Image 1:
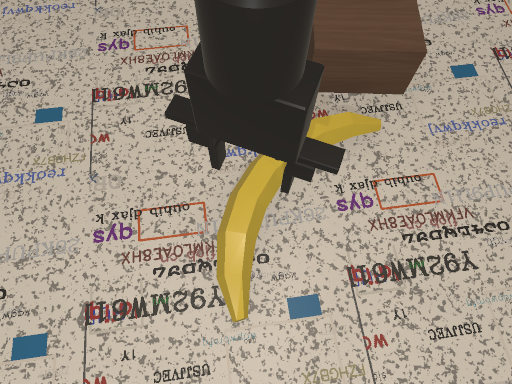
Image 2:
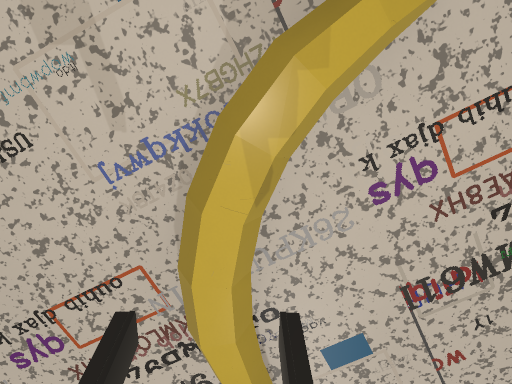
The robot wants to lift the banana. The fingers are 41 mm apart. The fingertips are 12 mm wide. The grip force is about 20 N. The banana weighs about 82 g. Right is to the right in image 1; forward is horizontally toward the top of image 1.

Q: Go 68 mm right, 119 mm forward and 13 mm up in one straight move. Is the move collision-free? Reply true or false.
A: true
